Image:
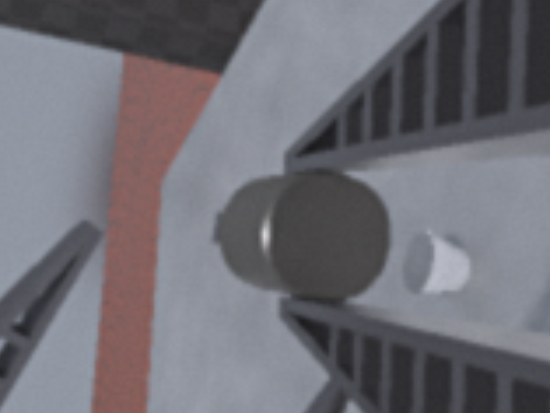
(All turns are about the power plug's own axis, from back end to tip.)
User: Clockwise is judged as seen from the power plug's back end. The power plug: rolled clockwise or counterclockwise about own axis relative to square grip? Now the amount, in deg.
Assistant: Clockwise, 8 degrees
